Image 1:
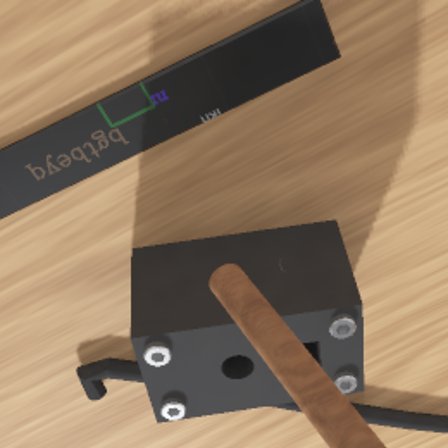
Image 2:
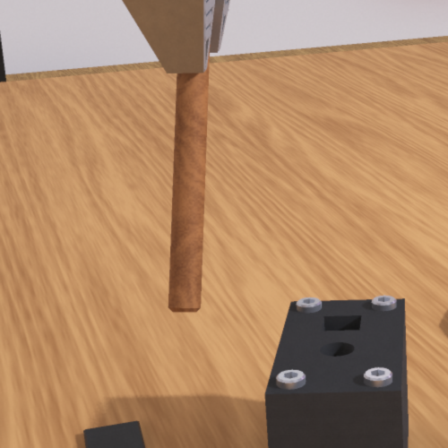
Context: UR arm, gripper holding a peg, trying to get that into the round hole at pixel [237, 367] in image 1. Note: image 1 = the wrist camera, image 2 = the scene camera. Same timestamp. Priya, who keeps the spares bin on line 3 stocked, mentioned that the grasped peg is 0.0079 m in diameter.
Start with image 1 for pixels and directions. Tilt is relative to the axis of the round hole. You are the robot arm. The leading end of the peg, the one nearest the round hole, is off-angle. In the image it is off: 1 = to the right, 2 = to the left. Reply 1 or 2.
2

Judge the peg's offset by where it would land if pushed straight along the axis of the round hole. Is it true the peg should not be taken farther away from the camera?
No

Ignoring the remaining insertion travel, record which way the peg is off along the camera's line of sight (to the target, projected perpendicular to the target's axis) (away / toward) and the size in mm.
Toward, 37 mm

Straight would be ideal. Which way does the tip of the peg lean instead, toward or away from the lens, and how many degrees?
Toward the lens, 2°
